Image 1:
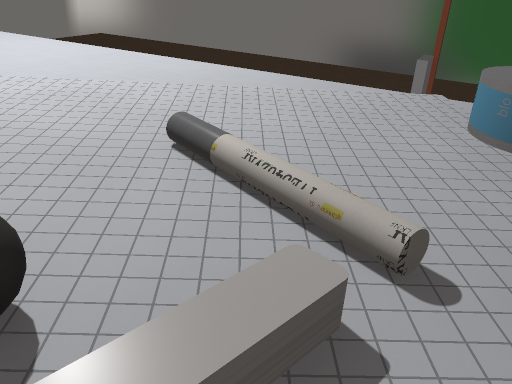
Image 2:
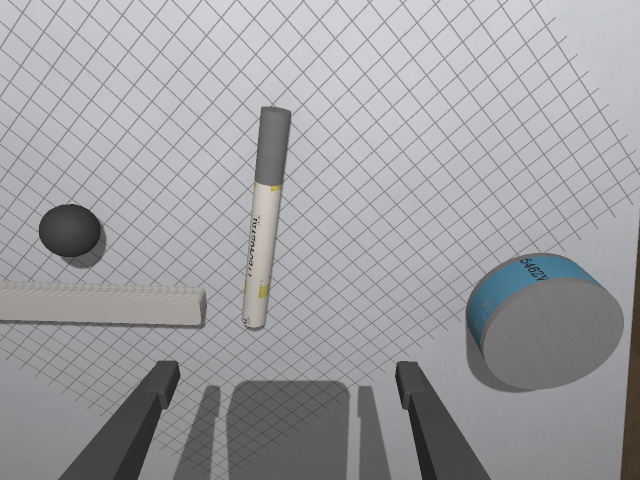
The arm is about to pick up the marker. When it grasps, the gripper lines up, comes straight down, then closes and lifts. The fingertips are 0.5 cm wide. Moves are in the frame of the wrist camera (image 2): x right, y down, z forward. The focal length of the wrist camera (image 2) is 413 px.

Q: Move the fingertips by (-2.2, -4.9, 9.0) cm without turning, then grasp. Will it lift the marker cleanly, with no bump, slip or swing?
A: No.

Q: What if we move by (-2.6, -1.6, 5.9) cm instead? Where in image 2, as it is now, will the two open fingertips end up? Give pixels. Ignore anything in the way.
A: (167, 301) and (322, 302)

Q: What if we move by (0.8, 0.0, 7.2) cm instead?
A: (240, 327) and (386, 328)
